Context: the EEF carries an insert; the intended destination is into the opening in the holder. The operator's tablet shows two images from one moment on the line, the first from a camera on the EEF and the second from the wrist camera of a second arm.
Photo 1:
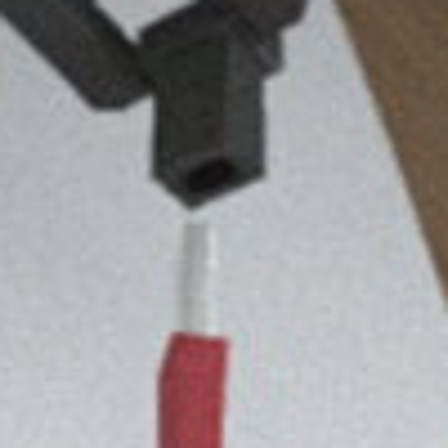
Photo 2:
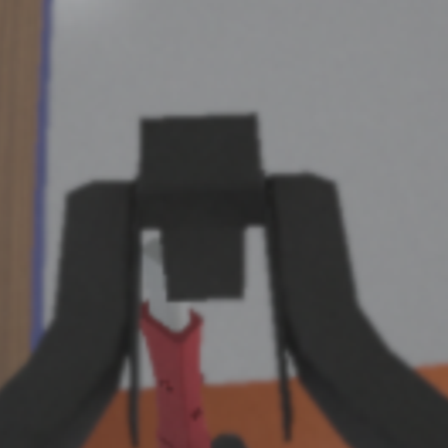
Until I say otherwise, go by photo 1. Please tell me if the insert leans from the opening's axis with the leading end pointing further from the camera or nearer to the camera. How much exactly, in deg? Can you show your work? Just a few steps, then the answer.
Leading end at (195, 238)
20 mm back along its center line: (191, 394)
If it were straight, that would be at (191, 394)
The difference has a component of 0.0 px further from the camera
At about 6.02 px/mm, that's 0.0 / 6.02 = 0.0 mm
Its back end leans asin(0.0 / 20) = 0° that way
Final answer: 0°
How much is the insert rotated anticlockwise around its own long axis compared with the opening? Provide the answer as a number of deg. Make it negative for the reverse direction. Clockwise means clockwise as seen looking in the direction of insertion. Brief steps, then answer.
Across its leading end, its midline runs from (180, 235) to (209, 240)
Matched to the opening, that would run from (186, 230) to (204, 246)
So it's rolled about 41° anticlockwise
Final answer: 41
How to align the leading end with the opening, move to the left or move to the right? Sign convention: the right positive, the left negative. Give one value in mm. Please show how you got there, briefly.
Leading end at (195, 238), opening at (207, 176)
Gap along the axis ≈ 2.2 mm
Pushed straight in, it lands at (195, 222)
Its miss has a component of 11.4 px to the left
Scale that way ≈ 10.21 px/mm
Offset = 11.4 / 10.21 = 1.1 mm
Final answer: 1.1
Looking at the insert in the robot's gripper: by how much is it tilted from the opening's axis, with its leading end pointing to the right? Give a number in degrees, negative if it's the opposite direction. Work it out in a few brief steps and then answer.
Leading end at (195, 238)
20 mm back along its center line: (191, 394)
If it were straight, that would be at (191, 394)
The difference has a component of 0.1 px to the right
At about 10.89 px/mm, that's 0.1 / 10.89 = 0.0 mm
Its back end leans asin(0.0 / 20) = 0° that way
Final answer: 0
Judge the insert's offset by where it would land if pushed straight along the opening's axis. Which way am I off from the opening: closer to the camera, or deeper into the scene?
Deeper into the scene.
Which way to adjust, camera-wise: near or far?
Near.
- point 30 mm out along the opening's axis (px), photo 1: (203, 422)
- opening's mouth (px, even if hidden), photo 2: (204, 277)
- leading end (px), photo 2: (163, 253)
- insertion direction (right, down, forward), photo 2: [-0.02, -0.62, -0.78]
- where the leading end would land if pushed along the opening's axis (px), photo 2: (162, 244)
